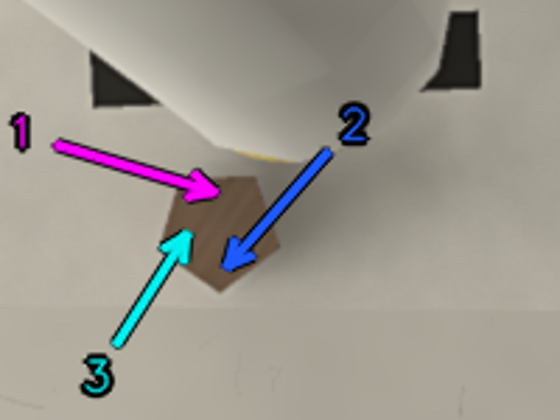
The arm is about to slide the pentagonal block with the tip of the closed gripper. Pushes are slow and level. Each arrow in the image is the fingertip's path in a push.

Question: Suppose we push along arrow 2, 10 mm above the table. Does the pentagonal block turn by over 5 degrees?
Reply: Yes
